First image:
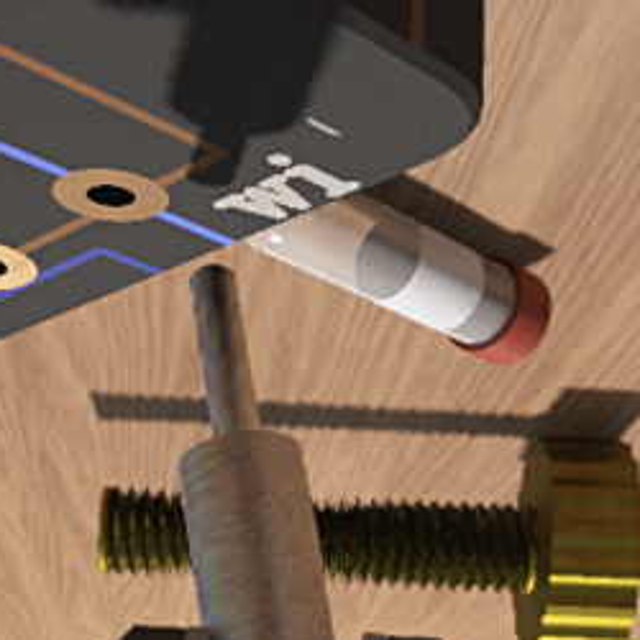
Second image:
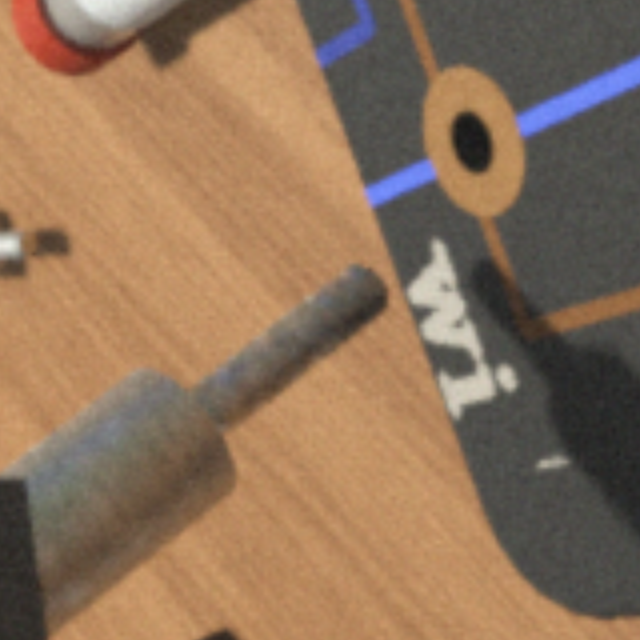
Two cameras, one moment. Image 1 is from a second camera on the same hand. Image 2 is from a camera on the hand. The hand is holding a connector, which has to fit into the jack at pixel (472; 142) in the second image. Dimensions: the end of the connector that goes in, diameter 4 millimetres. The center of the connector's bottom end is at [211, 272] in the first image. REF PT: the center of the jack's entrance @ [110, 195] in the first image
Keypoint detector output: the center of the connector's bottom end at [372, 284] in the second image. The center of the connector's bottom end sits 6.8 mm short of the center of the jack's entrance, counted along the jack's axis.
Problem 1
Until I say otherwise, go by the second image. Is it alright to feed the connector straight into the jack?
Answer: No. Tilt the connector's back end 15° up in the image, pivoting on its leading end. Move the connector 6.6 mm up in the image and 6.4 mm towards the camera. Then slide it straight in.
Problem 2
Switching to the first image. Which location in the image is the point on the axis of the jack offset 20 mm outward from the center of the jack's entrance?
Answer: [96, 415]
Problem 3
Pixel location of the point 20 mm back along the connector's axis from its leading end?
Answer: [244, 481]
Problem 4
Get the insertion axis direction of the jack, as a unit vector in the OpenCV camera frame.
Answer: [0.04, -0.98, 0.17]
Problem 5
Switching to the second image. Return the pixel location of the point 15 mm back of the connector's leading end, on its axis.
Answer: [214, 407]
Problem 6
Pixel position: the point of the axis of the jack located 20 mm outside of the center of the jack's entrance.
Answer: [222, 232]
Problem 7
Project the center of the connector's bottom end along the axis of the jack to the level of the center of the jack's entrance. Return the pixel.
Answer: [450, 254]
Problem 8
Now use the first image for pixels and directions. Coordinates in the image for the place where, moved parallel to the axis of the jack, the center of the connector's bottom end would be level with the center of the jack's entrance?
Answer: [215, 198]
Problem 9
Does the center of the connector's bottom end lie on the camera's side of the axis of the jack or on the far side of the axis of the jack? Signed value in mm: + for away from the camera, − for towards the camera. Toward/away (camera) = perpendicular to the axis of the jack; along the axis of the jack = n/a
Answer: -1.1
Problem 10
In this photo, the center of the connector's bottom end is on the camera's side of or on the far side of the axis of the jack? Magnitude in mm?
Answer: 1.1 mm to the camera's side
